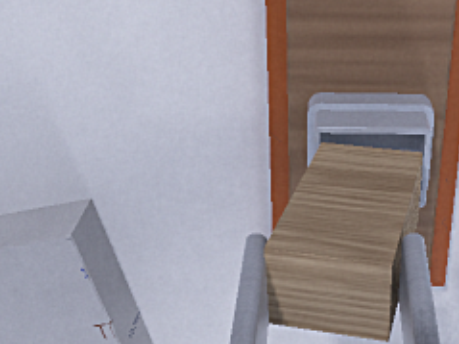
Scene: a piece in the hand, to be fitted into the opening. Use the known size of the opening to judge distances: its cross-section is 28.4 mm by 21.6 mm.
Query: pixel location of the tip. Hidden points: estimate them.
(370, 180)
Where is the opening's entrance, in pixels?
(371, 169)
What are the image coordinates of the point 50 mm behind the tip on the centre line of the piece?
(327, 295)
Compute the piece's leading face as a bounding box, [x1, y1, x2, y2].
[321, 142, 422, 218]
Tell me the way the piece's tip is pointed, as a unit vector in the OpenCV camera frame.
[0.22, -0.48, 0.85]
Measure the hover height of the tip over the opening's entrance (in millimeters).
7 mm
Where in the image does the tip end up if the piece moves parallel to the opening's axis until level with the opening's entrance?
(369, 169)
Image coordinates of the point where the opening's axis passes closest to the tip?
(372, 180)
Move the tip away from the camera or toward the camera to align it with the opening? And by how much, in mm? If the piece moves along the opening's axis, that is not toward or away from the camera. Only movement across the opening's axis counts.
0 mm
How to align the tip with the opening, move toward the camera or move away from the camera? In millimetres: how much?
0 mm
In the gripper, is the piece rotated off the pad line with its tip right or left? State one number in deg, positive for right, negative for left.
13
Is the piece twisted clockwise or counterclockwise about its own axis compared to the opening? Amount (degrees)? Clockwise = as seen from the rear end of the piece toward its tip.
Counterclockwise, 1 deg
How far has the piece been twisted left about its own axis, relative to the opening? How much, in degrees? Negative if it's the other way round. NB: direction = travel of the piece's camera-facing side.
1
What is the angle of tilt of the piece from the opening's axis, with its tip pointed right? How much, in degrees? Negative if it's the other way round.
13
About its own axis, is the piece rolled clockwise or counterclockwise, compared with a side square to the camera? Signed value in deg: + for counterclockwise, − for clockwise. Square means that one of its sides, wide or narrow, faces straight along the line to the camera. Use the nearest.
17
